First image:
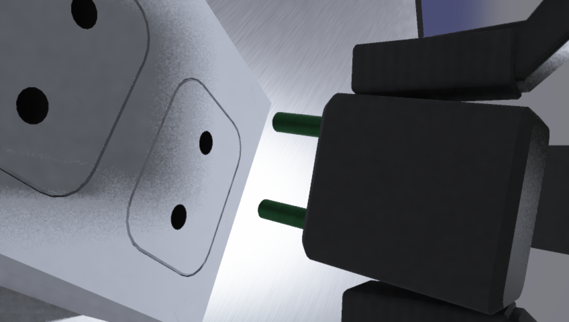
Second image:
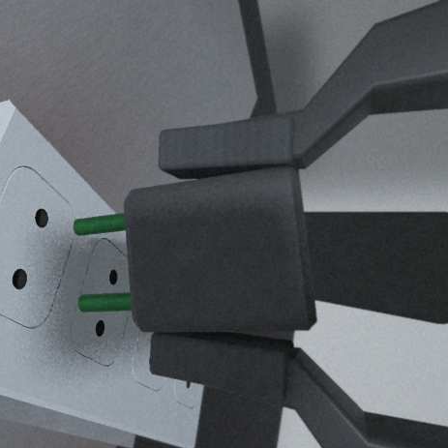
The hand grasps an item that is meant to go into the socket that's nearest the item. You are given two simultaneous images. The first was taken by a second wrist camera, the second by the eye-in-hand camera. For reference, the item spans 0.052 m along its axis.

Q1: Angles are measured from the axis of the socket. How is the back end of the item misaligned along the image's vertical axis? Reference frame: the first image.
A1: Tilted down

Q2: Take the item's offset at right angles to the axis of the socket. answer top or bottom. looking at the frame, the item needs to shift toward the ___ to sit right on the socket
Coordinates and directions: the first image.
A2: bottom

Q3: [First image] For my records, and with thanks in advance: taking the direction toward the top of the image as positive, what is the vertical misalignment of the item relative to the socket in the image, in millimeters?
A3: +4.4 mm

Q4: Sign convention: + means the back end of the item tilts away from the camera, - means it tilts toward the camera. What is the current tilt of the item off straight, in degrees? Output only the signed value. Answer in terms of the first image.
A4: -10

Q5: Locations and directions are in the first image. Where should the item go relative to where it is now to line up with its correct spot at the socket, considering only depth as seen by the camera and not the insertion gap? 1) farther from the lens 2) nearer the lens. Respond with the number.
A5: 2

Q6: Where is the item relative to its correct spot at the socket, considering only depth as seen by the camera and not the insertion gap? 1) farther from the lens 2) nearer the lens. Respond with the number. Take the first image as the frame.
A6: 1

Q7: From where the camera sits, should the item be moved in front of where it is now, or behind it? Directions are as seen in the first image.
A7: in front

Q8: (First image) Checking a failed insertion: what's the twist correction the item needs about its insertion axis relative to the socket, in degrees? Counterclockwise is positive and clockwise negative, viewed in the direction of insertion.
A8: -25°
